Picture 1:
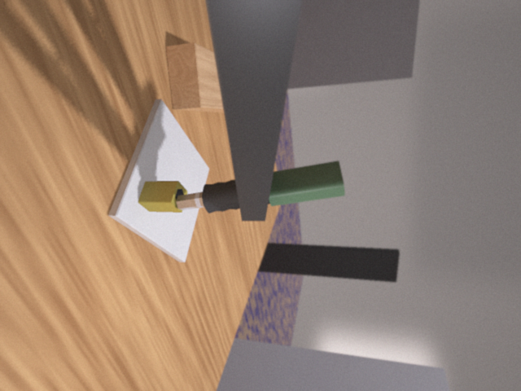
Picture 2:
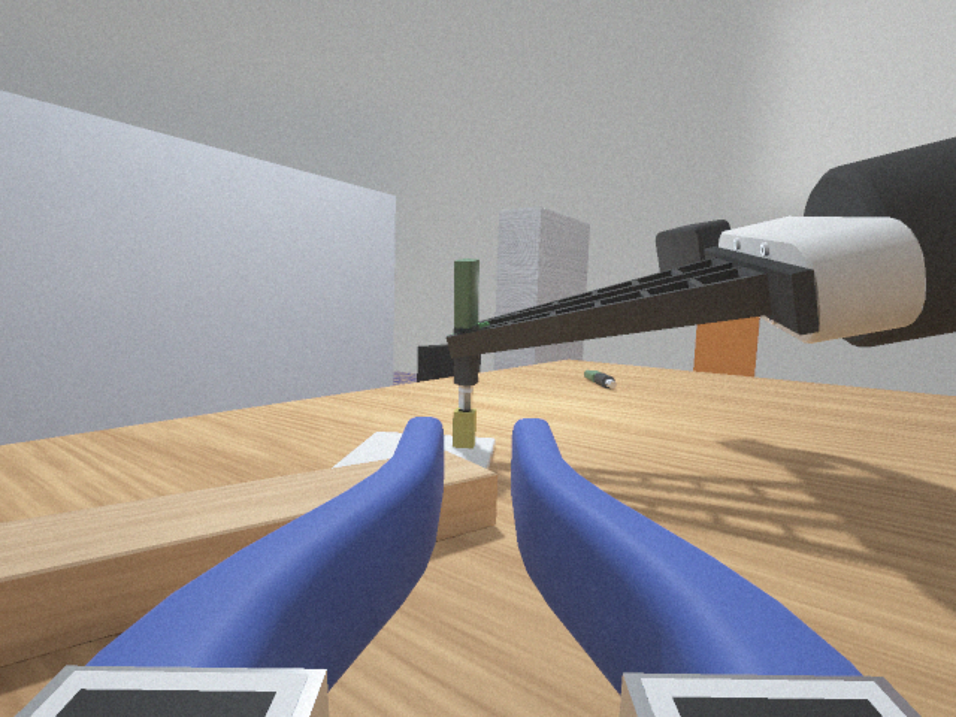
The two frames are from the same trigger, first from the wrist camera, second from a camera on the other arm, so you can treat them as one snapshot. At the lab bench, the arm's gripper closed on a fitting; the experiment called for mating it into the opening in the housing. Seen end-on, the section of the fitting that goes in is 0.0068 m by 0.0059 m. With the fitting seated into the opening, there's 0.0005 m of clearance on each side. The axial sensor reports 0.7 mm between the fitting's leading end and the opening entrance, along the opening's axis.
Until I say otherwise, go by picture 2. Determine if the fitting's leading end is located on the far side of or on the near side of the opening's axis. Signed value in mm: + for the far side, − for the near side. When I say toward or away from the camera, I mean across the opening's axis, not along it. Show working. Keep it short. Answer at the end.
Picture 2: tip at (465, 407), opening at (465, 410)
Picture 1: tip at (179, 203), opening at (180, 196)
Let g be the gap along the axis, d the offset away from picture 2's camera, and s the offset to the right in picture 2
s ≈ 0.3 mm
In picture 2 it looks 1.3 mm out along the axis: 0.98 g + 0.2 d = 1.3
In picture 1 it looks 2.7 mm across the axis (down is positive): 0.93 d - 0.37 s = 2.7
Solving: g = 0.7 mm, d = 3.0 mm
So: +3.0
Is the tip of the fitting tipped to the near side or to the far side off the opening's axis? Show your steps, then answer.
If it were straight, the fitting would be seen about 79° from end-on
It's seen about 69° from end-on
Its tail end leans 79 - 69 = 10° to the near side, so its tip points to the far side
So: Far side
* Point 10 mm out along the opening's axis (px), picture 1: (200, 197)
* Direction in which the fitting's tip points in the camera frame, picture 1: [-0.97, 0.15, 0.20]
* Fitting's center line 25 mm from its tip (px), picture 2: (466, 356)
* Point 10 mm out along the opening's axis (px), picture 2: (465, 389)
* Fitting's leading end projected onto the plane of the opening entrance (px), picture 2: (465, 409)
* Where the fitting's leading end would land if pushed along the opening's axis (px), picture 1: (178, 203)
